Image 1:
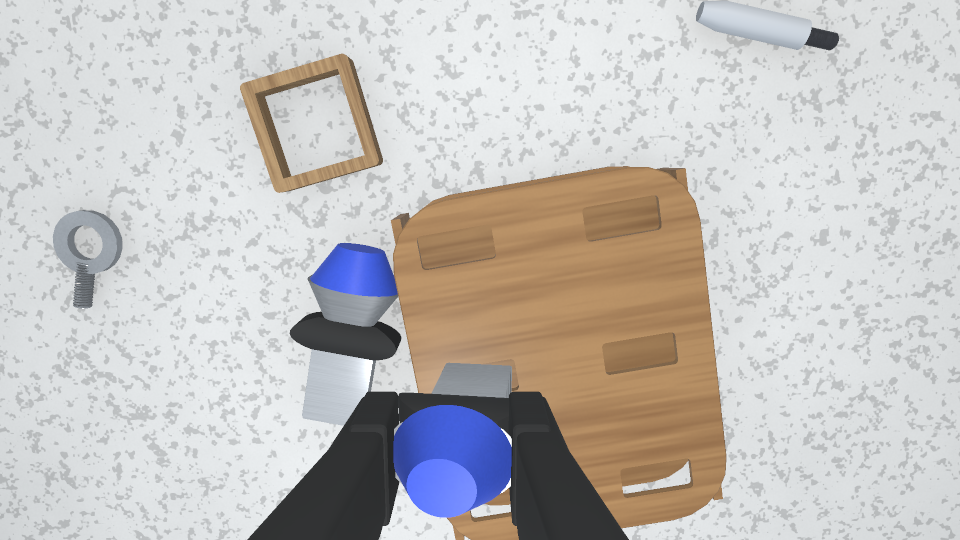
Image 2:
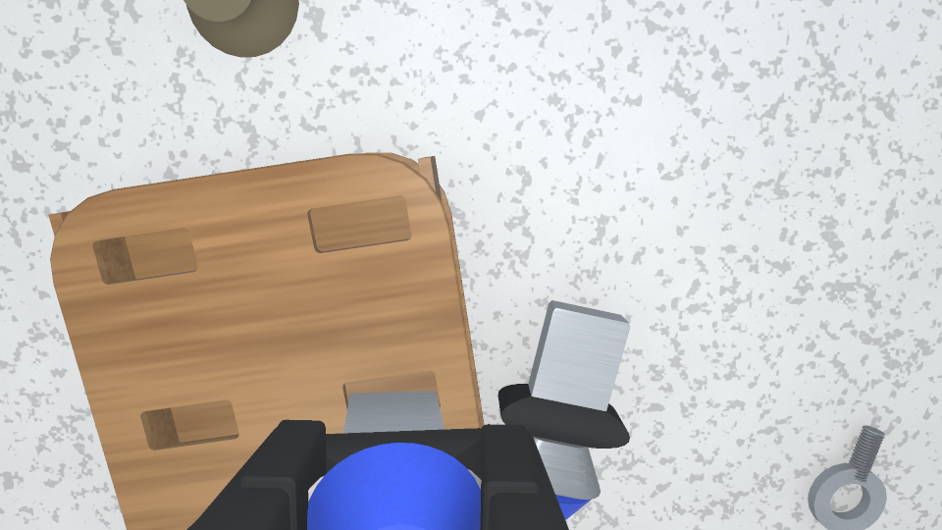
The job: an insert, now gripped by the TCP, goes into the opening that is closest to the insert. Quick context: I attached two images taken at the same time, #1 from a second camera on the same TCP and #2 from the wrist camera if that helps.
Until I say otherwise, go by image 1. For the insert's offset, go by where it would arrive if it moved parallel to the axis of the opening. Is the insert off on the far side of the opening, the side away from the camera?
No
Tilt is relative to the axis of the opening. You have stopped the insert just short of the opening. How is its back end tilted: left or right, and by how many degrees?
Left, 7.5°
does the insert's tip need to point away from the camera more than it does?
yes
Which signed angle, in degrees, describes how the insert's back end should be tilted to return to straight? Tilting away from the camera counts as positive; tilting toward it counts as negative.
-3.1°
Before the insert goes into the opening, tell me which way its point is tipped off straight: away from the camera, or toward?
Toward
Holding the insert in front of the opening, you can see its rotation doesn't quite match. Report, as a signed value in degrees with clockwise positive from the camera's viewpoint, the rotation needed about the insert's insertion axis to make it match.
-10.0 degrees
